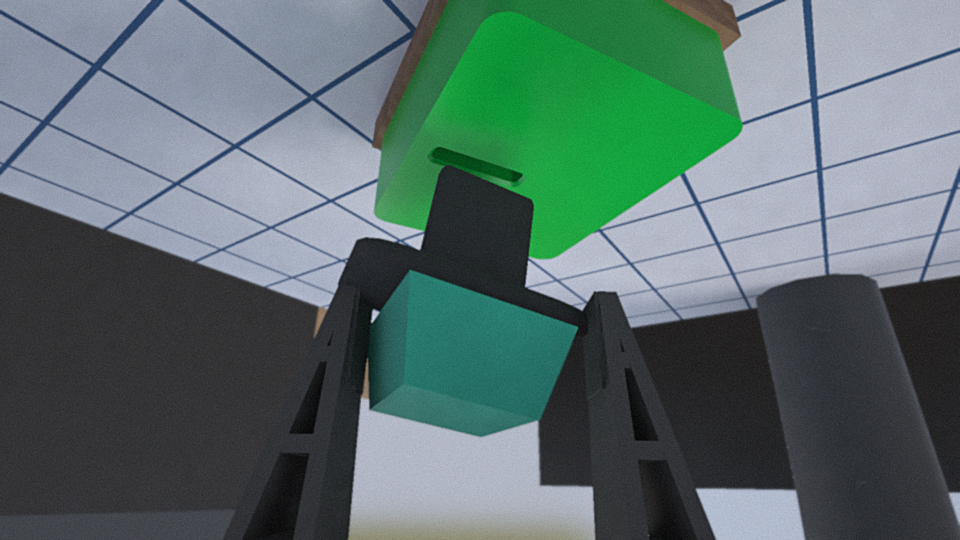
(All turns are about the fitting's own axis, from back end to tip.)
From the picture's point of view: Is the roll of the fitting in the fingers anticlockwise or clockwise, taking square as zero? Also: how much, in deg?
24° clockwise

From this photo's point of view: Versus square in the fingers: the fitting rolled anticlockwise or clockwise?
clockwise

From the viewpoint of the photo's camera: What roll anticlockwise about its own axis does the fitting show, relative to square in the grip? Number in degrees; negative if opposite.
-24

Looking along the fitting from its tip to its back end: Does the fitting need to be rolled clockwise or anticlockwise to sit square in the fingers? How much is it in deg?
24° clockwise
